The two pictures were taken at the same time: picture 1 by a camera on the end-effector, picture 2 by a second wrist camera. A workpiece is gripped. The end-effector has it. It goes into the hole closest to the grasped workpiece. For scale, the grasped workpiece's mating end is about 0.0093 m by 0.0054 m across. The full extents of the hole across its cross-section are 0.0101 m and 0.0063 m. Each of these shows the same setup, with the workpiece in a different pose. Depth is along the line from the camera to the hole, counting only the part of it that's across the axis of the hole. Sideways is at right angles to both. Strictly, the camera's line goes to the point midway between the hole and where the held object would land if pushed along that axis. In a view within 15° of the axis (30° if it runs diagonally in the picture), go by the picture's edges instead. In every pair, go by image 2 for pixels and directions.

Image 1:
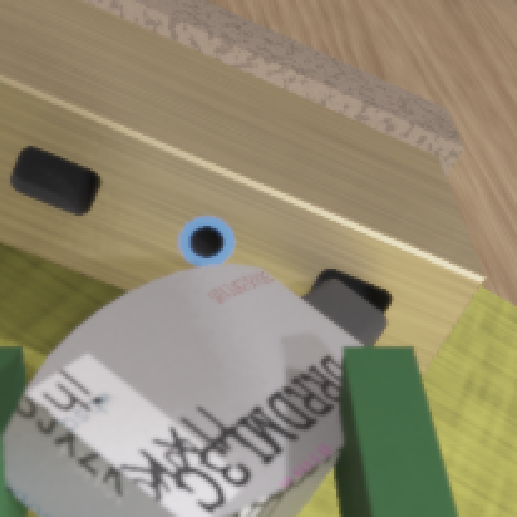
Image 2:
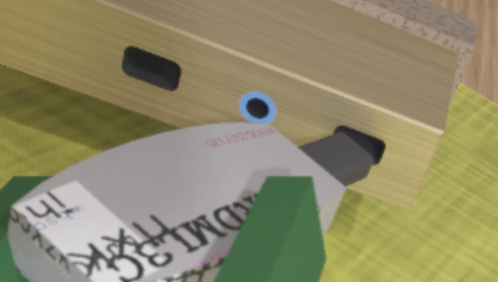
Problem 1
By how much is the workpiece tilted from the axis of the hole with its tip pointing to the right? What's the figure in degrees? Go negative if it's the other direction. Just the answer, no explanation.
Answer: +30

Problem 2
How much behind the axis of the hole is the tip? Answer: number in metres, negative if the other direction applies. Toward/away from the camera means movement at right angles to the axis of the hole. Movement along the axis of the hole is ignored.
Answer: -0.0001

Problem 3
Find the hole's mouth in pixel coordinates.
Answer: (357, 145)

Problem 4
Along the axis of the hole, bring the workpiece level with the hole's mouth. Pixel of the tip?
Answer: (356, 144)

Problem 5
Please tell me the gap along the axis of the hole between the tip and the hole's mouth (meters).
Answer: 0.0038

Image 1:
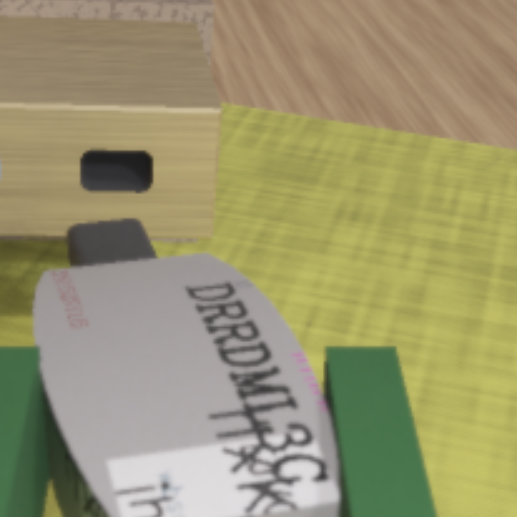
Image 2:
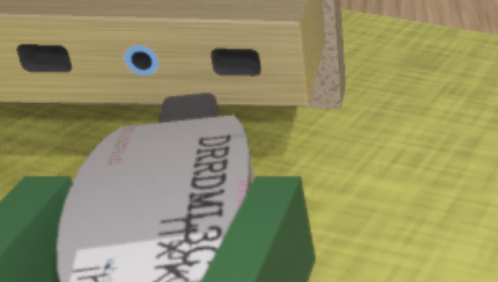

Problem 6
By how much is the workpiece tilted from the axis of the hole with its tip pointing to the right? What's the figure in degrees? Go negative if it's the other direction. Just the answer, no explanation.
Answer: -7

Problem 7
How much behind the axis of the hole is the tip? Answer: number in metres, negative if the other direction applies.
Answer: -0.0009

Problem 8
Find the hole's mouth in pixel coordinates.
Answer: (236, 62)

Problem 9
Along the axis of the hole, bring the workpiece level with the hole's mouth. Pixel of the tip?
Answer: (221, 50)

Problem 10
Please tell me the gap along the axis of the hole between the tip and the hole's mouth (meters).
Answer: 0.0266

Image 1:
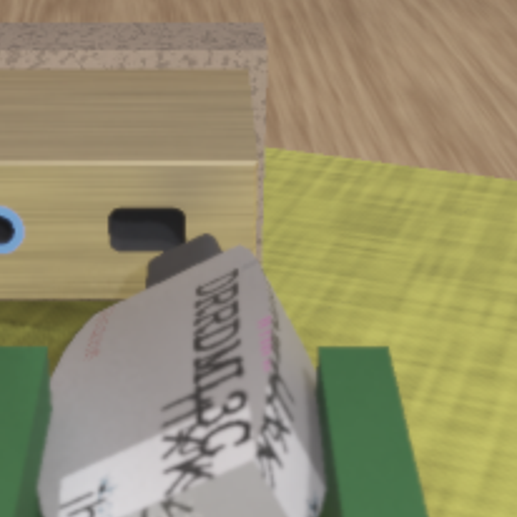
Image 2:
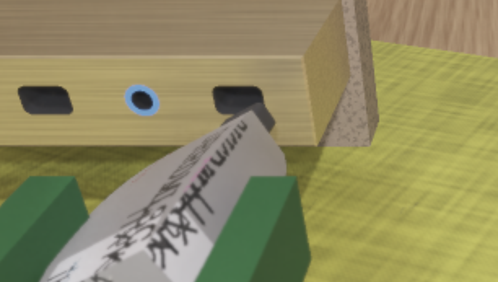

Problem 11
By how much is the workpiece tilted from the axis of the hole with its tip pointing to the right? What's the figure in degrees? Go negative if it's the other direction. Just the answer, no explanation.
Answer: 0

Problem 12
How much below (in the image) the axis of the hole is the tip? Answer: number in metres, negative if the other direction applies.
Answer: -0.0002

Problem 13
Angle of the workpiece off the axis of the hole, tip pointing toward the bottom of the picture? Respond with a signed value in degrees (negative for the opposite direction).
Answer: +3

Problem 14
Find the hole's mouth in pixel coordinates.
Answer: (238, 100)

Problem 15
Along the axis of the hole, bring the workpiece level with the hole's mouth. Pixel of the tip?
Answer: (265, 99)

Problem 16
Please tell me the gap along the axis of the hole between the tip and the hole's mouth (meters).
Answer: 0.0104

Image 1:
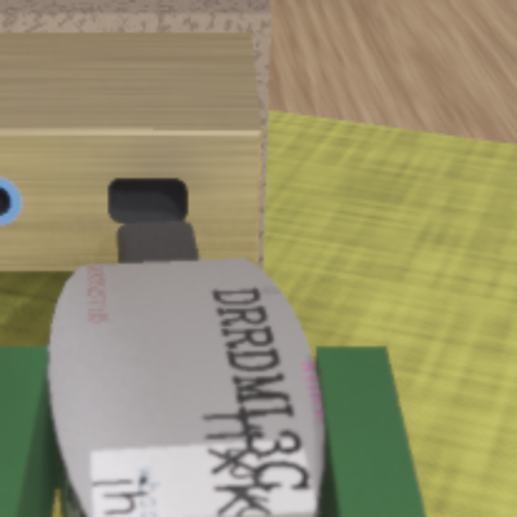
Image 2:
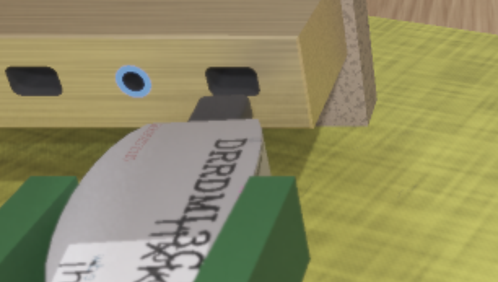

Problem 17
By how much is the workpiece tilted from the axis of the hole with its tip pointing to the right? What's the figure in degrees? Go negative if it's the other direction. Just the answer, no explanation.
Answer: -4

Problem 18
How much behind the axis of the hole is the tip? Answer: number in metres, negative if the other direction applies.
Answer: +0.0002

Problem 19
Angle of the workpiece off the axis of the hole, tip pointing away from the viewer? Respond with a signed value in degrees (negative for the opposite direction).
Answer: +4

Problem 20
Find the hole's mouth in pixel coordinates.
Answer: (232, 81)

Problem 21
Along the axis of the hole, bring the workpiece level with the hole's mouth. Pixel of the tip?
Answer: (240, 87)

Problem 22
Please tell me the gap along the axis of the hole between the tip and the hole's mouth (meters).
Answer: 0.0087
